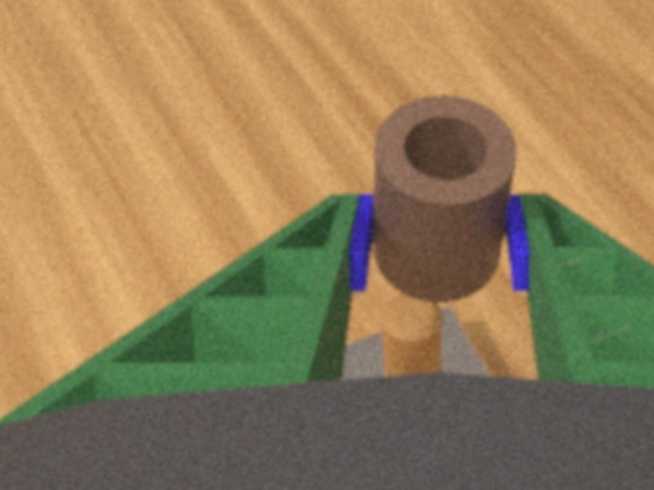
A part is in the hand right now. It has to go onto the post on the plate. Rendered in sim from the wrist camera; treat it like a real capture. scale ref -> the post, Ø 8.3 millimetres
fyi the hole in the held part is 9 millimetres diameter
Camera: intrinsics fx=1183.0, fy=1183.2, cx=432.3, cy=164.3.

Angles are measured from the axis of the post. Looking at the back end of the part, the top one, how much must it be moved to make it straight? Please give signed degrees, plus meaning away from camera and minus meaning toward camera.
+3°
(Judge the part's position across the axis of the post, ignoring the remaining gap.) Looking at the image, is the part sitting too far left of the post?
No
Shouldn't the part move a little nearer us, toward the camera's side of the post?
No
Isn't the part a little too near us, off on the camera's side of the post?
Yes
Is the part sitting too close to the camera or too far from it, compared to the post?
Too close
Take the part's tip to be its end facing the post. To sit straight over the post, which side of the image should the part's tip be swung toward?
Right
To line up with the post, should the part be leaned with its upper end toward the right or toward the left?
Its upper end should be leaned toward the left.
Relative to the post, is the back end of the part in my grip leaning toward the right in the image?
Yes
